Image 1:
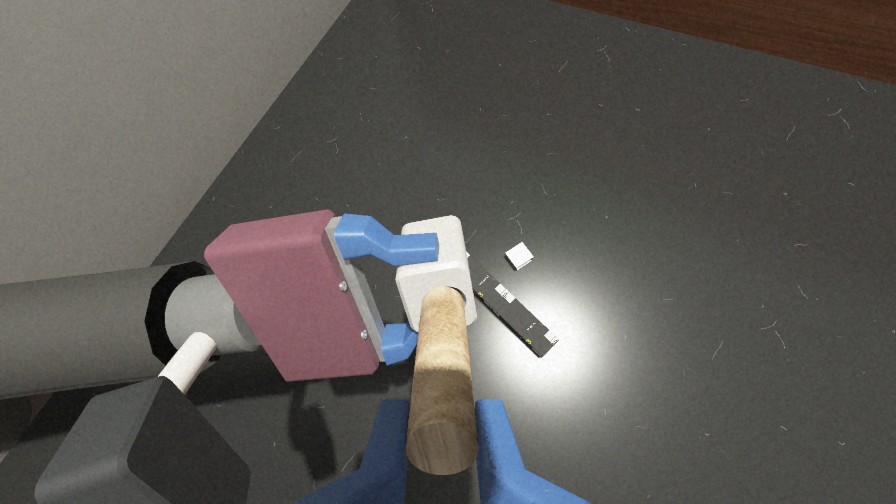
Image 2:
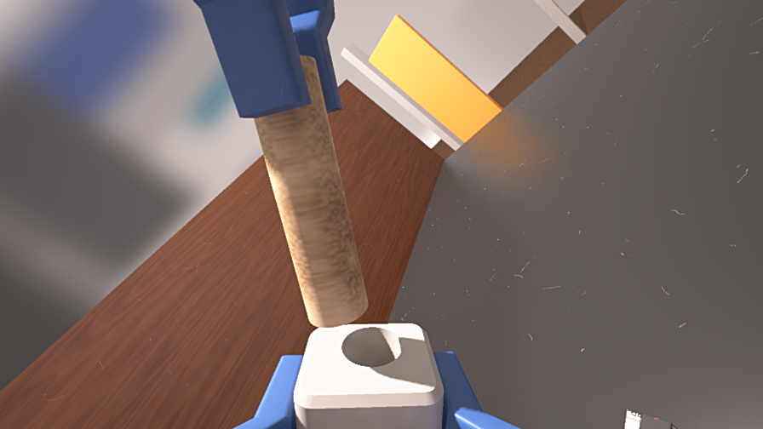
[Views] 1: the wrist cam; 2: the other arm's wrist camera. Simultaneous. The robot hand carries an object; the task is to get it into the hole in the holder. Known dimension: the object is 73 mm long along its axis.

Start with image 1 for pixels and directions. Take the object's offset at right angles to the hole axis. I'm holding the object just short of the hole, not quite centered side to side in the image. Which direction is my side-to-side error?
Leftward.

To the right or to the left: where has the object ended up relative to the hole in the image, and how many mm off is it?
To the left, 1.8 mm

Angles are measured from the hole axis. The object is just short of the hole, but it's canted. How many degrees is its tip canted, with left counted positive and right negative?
-1.7°

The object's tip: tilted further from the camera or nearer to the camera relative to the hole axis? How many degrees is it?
10.3° further

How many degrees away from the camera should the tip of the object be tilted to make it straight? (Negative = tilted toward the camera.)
-10.3°

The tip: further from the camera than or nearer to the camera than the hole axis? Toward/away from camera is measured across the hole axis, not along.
nearer
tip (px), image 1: (442, 305)
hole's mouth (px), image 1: (446, 302)
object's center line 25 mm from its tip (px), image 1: (442, 339)
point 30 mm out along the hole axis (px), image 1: (449, 348)
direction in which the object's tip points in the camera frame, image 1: [0.01, -0.38, 0.93]
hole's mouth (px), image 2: (371, 345)
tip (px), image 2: (338, 308)
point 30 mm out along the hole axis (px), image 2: (370, 261)
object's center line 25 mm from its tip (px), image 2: (320, 236)
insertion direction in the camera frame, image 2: [0.01, 0.97, 0.24]
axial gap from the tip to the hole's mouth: 14.0 mm
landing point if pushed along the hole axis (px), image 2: (340, 346)
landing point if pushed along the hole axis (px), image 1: (441, 286)
